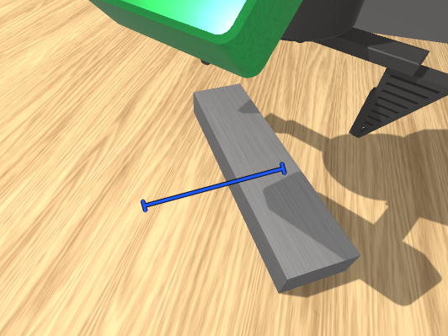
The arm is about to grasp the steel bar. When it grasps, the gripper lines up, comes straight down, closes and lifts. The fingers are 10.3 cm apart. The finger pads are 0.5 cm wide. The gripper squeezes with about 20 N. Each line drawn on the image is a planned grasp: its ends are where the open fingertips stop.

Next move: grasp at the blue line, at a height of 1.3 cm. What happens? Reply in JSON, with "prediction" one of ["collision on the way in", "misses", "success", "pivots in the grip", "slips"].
{"prediction": "collision on the way in"}
